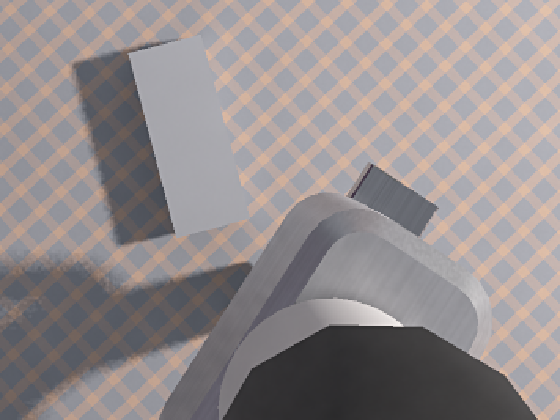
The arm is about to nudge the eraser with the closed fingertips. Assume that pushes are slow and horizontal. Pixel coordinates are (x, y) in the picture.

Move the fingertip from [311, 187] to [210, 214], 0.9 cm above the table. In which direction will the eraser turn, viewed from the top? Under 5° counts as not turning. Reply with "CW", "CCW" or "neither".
CW

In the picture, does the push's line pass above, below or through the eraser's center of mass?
Below it

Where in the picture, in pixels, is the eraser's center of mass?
[188, 134]

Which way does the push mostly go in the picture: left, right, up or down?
left
